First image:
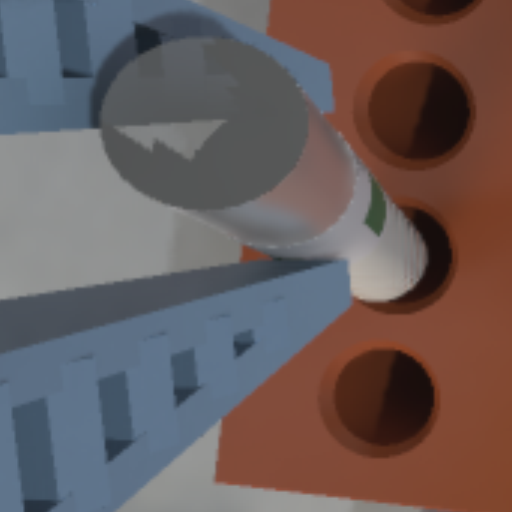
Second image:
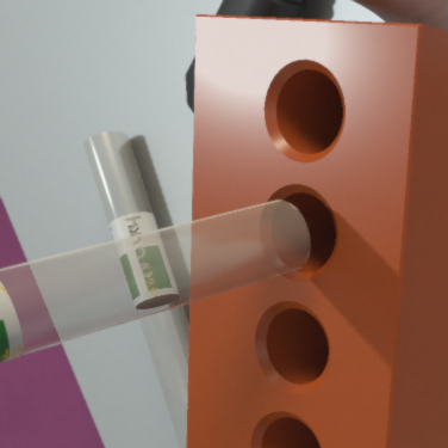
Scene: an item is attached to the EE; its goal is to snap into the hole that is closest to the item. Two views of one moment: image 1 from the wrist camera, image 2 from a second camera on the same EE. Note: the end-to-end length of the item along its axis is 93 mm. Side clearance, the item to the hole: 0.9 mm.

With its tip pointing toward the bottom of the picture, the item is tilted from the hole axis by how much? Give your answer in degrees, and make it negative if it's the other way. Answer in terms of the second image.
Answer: -9
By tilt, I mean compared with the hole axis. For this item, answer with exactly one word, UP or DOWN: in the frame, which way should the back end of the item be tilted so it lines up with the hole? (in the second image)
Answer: UP
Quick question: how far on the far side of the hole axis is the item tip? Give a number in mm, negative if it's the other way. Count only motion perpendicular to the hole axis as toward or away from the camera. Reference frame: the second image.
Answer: -1
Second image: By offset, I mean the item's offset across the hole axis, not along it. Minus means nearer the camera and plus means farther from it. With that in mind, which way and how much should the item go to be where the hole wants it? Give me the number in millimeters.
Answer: +1 mm
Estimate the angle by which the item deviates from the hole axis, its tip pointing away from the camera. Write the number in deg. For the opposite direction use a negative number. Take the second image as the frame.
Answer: -20
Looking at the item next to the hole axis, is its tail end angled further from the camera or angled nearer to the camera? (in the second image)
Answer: Further
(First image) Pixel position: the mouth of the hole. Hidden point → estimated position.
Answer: (396, 255)
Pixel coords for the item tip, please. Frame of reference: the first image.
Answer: (378, 258)
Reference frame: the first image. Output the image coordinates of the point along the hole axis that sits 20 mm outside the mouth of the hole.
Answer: (317, 269)
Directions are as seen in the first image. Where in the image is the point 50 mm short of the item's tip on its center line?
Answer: (316, 208)
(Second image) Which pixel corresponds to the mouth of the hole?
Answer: (297, 233)
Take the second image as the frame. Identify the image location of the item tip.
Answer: (291, 233)
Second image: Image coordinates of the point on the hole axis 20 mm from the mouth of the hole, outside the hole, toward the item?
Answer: (215, 240)
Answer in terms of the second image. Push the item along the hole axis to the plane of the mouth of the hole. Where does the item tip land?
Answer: (302, 232)
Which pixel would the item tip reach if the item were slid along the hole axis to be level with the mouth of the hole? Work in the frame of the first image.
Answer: (389, 256)
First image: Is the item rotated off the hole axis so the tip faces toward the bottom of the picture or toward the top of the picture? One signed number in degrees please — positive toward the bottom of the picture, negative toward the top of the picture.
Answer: 7
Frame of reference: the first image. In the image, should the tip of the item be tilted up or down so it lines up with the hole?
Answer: up
